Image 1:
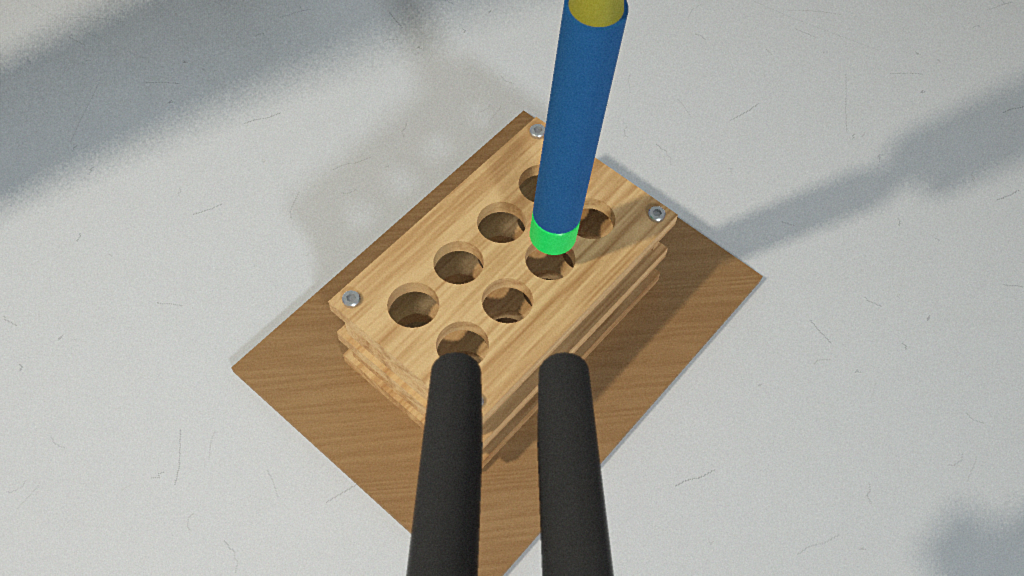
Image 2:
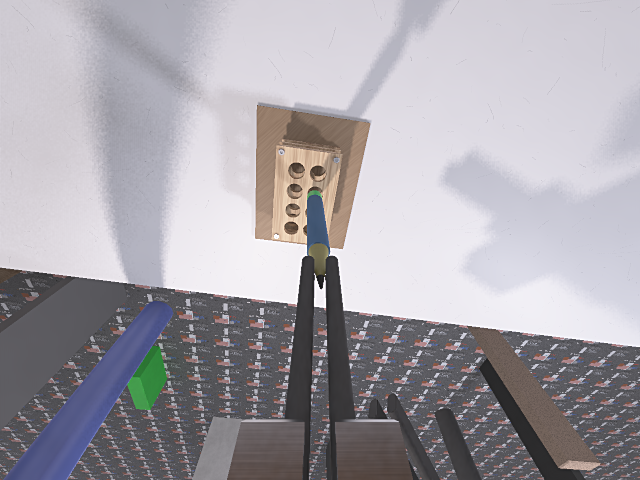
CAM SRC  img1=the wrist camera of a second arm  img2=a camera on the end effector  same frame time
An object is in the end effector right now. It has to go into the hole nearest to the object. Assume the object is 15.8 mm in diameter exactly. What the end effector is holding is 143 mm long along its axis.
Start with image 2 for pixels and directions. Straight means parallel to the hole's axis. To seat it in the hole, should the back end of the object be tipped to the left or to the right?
left

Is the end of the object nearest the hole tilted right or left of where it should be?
left

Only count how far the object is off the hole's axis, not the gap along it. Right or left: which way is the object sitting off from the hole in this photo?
left

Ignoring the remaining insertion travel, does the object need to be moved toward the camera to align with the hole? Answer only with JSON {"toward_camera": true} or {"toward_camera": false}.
{"toward_camera": false}

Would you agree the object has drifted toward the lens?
Yes
